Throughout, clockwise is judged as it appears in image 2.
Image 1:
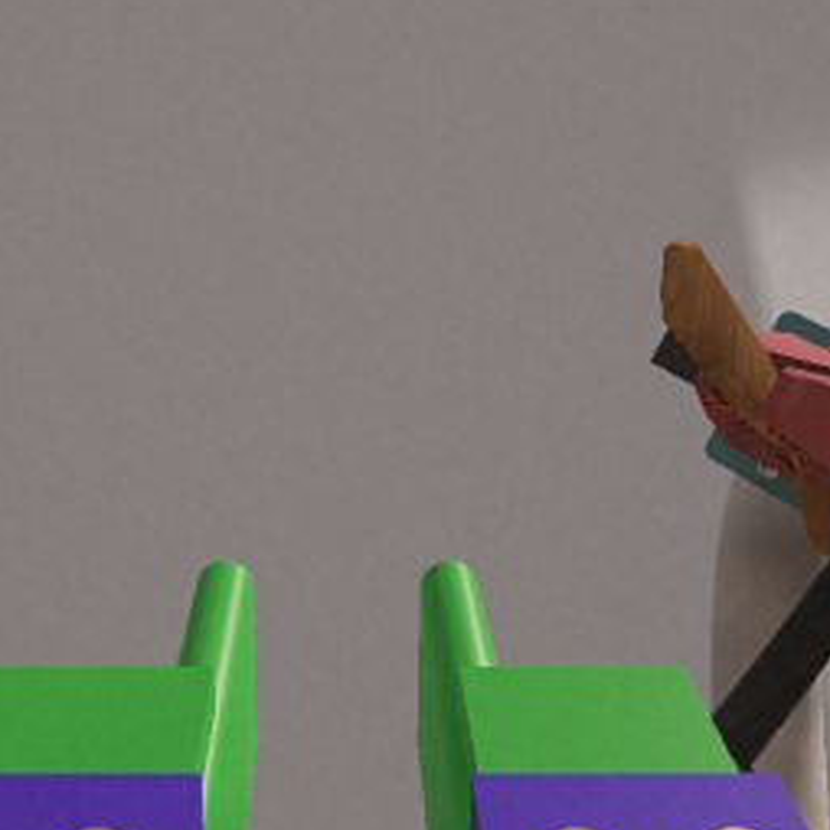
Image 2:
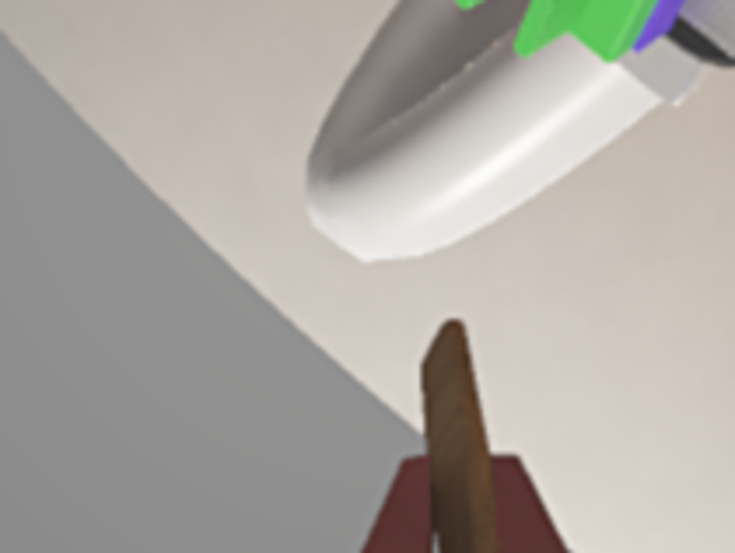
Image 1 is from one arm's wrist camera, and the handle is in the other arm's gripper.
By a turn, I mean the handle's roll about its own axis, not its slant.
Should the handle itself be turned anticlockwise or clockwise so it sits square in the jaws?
anticlockwise
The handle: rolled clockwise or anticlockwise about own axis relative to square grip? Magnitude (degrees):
28° clockwise
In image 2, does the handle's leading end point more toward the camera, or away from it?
away
